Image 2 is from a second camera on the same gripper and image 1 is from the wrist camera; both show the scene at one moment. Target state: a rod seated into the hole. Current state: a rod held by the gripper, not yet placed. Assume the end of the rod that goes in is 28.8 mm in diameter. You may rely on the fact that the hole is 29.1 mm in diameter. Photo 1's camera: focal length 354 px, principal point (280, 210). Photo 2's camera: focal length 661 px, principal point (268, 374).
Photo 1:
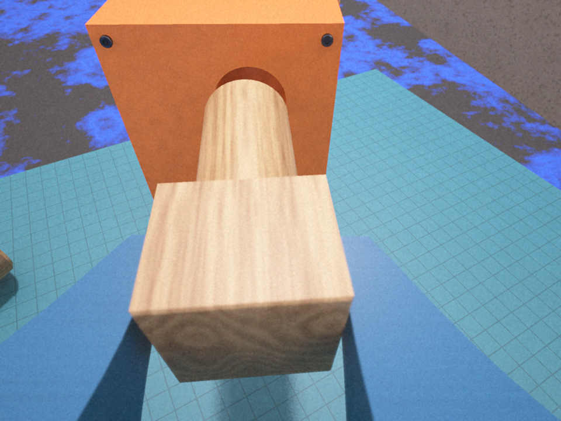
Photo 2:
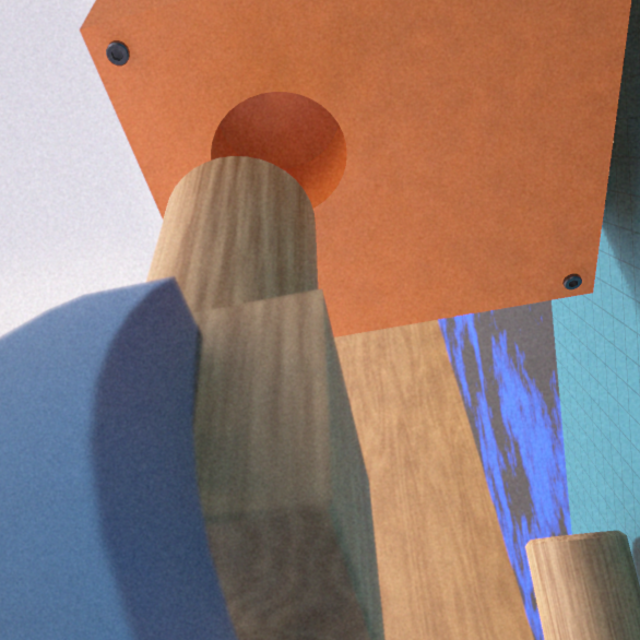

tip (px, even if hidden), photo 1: (246, 115)
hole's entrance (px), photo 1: (250, 101)
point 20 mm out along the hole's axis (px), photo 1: (247, 130)
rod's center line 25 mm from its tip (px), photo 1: (247, 162)
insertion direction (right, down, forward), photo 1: [0.00, -0.74, 0.67]
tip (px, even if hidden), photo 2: (241, 223)
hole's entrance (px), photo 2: (278, 159)
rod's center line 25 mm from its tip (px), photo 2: (231, 301)
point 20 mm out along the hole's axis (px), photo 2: (278, 212)
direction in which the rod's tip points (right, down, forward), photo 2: [0.03, -0.68, 0.73]
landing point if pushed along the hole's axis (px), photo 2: (245, 165)
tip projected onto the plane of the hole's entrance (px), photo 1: (249, 84)
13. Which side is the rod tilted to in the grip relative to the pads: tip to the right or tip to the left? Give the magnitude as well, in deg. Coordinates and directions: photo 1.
4.9° left
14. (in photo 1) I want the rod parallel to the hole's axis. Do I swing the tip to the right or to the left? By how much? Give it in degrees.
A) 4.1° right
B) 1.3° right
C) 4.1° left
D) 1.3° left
A
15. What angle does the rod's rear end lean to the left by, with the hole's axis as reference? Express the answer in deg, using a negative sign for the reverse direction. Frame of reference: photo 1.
-4.1
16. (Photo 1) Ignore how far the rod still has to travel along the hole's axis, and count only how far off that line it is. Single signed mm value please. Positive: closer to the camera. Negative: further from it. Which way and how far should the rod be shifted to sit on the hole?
-7.3
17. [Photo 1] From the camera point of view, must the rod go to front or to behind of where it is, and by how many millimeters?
To behind, 7.3 mm
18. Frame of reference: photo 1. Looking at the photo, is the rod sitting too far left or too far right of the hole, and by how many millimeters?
Too far left, 0.9 mm
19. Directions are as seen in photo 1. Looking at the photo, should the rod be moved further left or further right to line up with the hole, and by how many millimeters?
Further right, 0.9 mm
